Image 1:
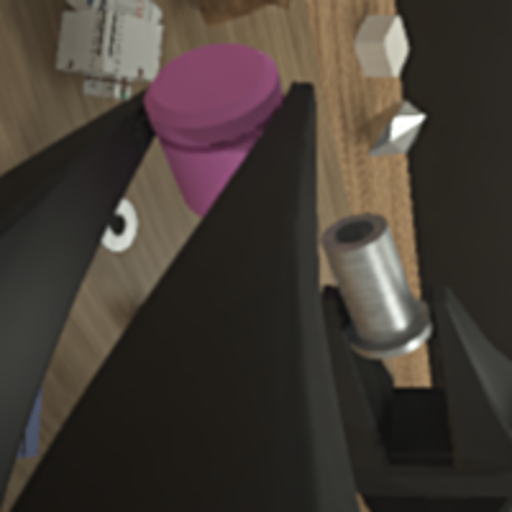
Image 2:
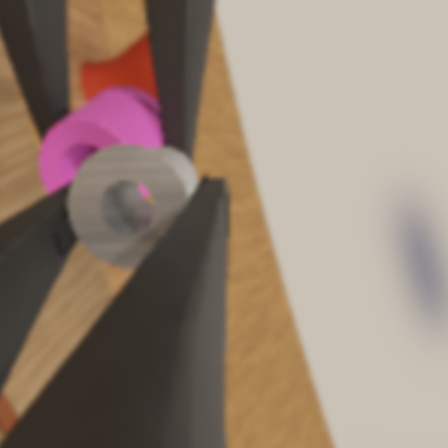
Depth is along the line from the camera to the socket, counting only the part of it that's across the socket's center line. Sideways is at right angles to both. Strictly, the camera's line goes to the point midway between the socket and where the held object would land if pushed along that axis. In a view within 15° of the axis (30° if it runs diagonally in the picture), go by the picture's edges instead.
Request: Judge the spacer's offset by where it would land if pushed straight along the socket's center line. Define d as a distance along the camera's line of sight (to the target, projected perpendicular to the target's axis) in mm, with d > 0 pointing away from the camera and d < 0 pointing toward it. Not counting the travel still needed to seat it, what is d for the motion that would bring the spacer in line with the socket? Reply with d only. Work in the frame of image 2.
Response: 18.5

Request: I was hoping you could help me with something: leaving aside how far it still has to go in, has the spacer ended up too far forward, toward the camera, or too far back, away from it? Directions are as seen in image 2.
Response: forward

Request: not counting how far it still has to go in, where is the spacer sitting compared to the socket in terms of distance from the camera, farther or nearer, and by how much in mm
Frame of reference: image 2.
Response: nearer, 18.5 mm

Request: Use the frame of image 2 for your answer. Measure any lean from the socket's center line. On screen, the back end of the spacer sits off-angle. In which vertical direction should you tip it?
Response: Down

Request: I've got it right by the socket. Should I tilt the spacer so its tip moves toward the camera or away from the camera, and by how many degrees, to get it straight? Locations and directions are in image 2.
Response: Tip toward the camera, 19°
